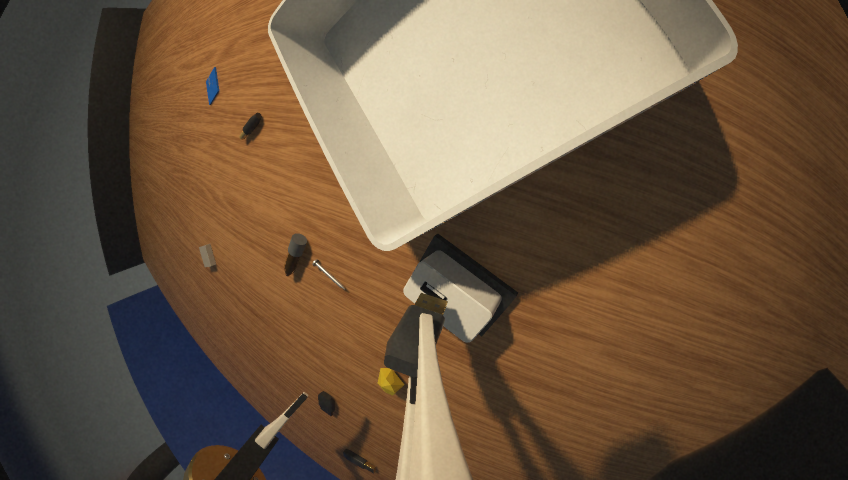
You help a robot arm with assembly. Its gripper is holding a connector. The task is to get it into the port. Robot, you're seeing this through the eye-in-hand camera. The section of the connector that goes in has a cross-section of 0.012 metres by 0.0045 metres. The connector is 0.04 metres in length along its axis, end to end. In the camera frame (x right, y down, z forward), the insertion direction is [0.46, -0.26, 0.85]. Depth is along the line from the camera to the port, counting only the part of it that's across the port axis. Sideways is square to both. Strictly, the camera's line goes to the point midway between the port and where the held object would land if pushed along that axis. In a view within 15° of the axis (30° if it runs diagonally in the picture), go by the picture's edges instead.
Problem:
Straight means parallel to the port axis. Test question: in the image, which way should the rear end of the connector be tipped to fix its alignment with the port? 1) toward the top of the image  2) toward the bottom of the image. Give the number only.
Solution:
1
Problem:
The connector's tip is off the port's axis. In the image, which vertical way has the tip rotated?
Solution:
Up
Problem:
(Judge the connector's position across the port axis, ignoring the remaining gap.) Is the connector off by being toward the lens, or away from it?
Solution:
Toward the lens, 2 mm.
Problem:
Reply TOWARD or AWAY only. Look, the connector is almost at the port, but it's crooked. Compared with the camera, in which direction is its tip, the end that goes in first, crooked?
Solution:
AWAY
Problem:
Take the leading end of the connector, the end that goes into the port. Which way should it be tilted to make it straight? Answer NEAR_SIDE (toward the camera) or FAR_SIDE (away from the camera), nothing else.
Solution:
NEAR_SIDE
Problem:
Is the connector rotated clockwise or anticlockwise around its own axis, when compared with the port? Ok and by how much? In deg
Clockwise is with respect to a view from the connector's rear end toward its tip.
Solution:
Anticlockwise, 15°
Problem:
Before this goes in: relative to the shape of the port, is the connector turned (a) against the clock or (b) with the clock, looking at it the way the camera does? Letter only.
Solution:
a
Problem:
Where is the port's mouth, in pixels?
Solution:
(433, 293)
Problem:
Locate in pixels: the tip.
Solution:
(433, 300)
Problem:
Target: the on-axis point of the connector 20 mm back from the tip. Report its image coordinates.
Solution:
(419, 329)
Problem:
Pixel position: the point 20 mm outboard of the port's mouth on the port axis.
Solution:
(411, 314)
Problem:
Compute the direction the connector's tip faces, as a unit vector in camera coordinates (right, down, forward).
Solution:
[0.28, -0.36, 0.89]
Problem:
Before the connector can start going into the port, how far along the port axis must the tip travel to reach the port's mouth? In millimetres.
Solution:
6 mm
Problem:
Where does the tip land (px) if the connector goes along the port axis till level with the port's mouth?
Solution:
(439, 294)
